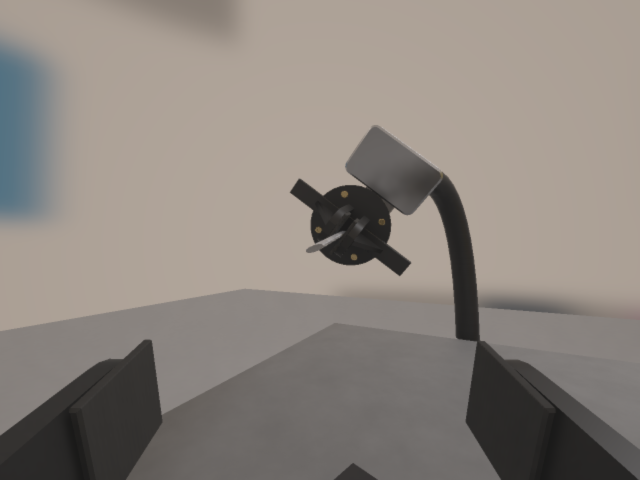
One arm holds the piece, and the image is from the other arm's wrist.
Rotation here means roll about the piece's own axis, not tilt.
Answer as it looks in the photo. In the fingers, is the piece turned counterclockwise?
No

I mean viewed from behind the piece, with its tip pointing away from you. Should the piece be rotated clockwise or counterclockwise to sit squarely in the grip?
Clockwise

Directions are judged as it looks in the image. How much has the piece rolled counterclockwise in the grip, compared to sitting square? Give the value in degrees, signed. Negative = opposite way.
-32

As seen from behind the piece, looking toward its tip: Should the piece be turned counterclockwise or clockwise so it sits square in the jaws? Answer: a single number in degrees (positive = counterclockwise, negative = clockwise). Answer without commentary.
-32
